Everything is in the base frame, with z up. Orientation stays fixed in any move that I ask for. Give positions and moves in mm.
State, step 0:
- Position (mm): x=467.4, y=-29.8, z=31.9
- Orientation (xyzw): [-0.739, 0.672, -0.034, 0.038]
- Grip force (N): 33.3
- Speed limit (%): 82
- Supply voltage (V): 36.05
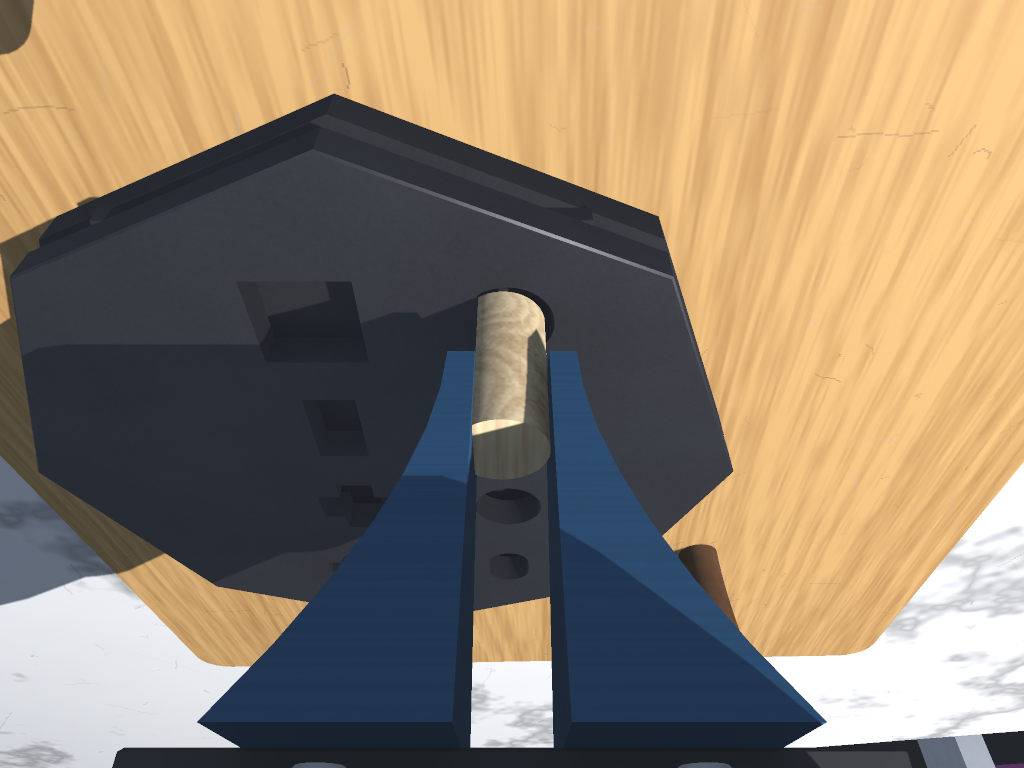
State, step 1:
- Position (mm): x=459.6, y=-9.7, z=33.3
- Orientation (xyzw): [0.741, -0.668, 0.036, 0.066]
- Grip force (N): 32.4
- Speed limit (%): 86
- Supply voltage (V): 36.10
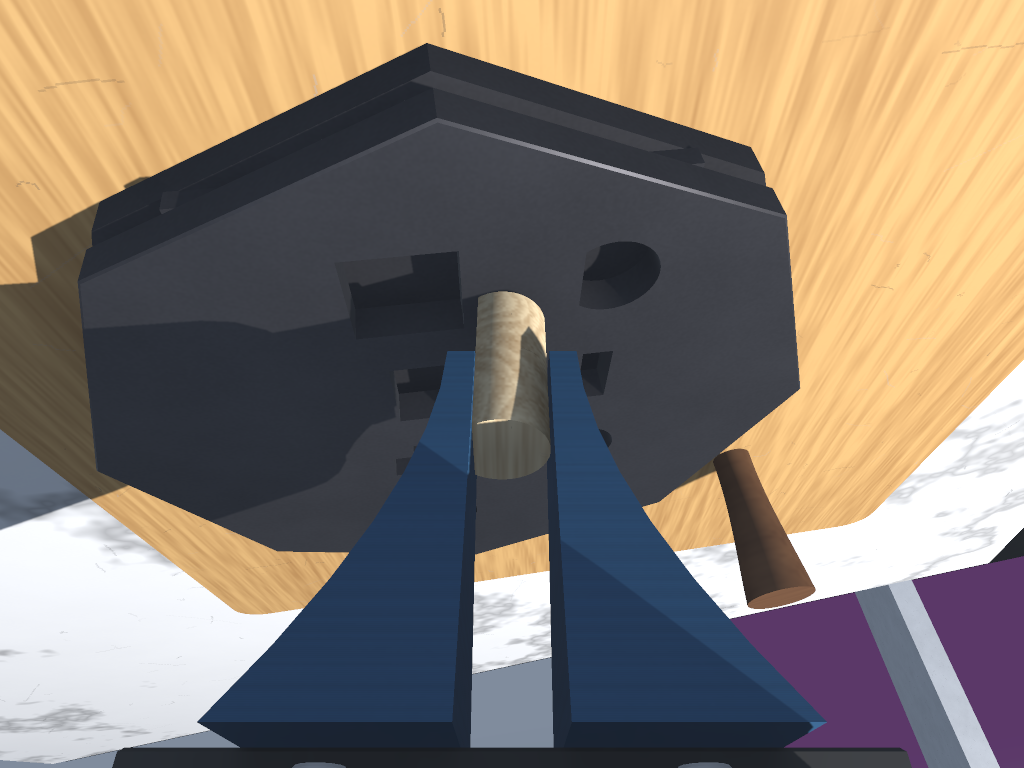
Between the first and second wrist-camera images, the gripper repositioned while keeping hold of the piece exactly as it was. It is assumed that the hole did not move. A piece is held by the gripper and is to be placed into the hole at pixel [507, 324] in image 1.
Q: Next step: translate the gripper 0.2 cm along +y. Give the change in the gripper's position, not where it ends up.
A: x=0.0, y=2.0, z=0.0

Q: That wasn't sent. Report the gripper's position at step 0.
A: x=467.4, y=-29.8, z=31.9
